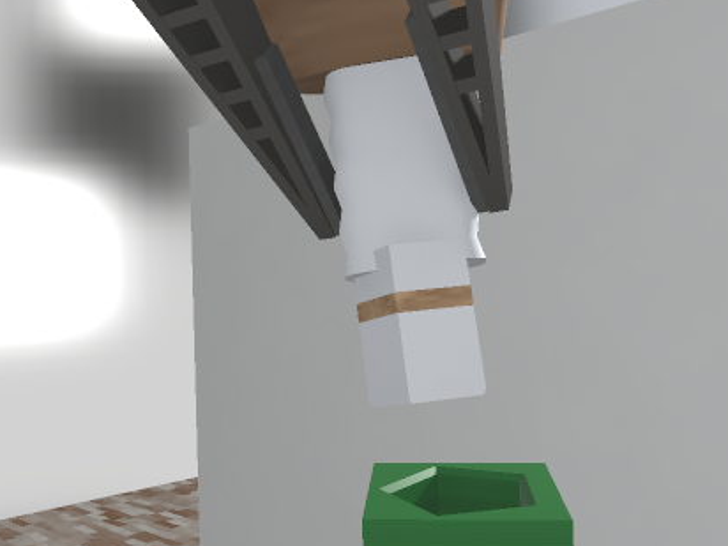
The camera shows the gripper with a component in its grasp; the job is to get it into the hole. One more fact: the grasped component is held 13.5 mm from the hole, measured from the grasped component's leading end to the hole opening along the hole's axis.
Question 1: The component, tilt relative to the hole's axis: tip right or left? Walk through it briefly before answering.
Tip at (433, 400)
50 mm back along its center line: (389, 81)
If it were straight, that would be at (421, 61)
The difference has a component of 35.6 px left
At about 6.54 px/mm, that's 35.6 / 6.54 = 5.4 mm
Its rear end leans asin(5.4 / 50) = 6° that way, so its tip points right
So: Right
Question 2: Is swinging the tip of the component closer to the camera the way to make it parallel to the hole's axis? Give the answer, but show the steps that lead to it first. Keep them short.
If it were straight, the component would be seen about 78° from end-on
It's seen about 89° from end-on
Its rear end leans 89 - 78 = 11° farther from the camera, so its tip points closer to the camera
So: No
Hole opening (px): (461, 488)
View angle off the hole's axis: 73°
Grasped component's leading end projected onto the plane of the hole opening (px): (436, 491)
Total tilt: 13°
